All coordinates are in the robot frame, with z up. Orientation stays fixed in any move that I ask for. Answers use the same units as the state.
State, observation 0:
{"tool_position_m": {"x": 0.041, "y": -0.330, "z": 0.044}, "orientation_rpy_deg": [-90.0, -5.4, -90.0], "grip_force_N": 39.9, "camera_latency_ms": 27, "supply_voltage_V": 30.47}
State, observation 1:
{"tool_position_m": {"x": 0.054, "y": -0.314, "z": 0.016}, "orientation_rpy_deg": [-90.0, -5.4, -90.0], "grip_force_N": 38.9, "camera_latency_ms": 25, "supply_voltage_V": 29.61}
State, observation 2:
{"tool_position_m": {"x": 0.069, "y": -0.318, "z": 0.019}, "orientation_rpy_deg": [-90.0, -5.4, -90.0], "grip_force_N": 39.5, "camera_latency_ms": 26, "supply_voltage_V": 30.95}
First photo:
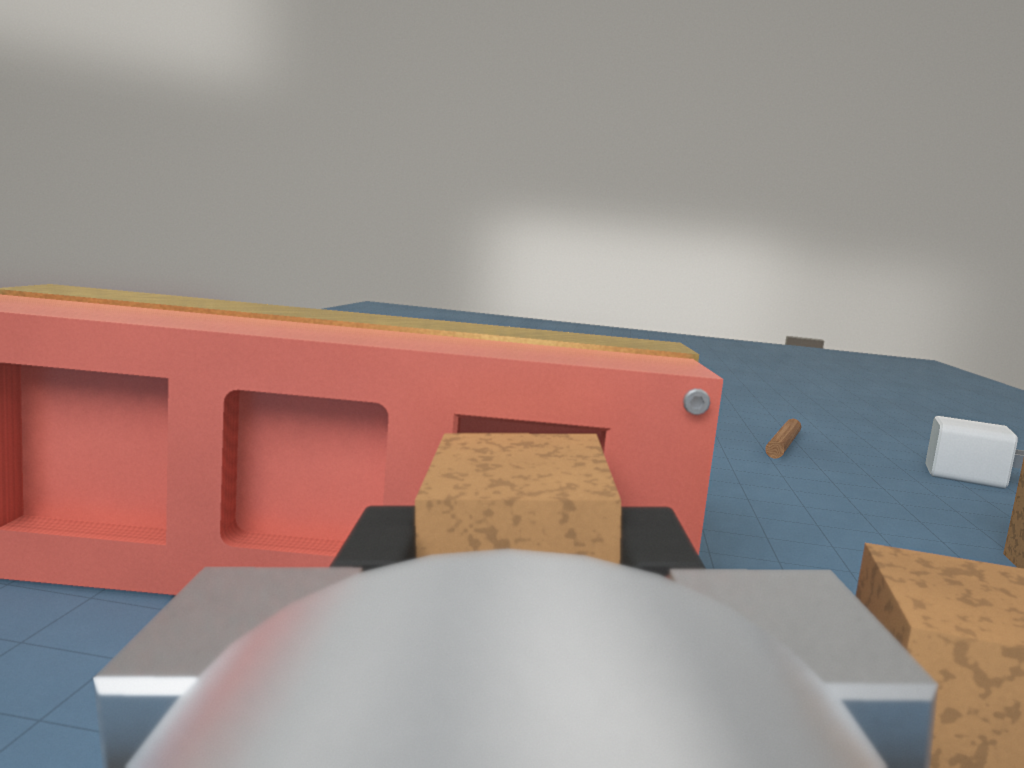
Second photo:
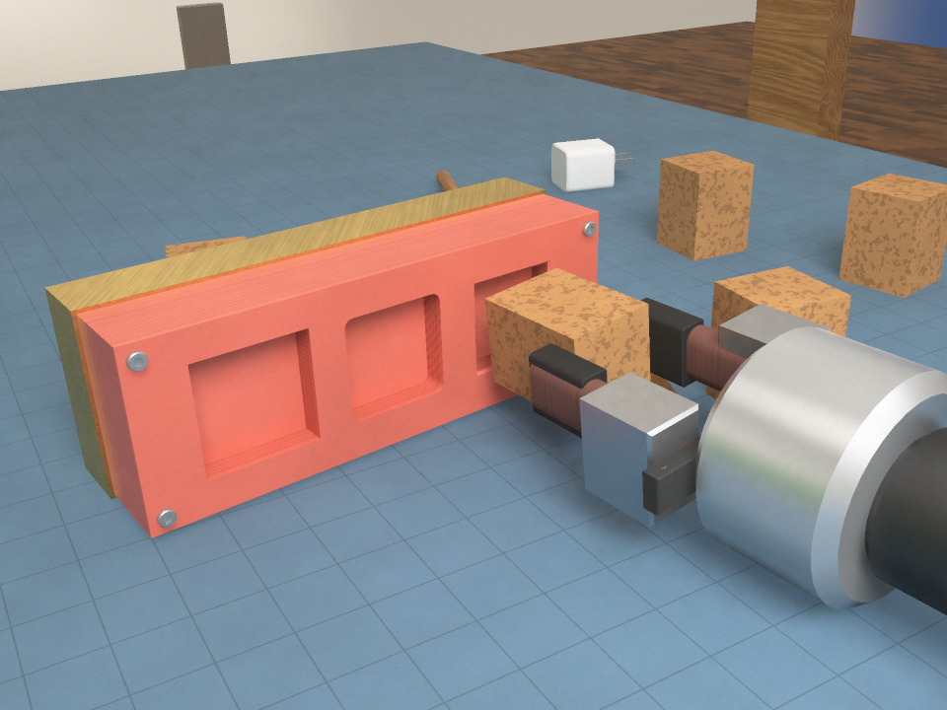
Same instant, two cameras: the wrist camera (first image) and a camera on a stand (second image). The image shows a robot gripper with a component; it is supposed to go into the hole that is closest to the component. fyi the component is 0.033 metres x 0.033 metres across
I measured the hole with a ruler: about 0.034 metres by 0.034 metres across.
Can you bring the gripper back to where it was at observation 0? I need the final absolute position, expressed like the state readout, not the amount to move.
{"x": 0.041, "y": -0.330, "z": 0.044}

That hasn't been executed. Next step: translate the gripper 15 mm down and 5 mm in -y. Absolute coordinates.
{"x": 0.069, "y": -0.323, "z": 0.004}
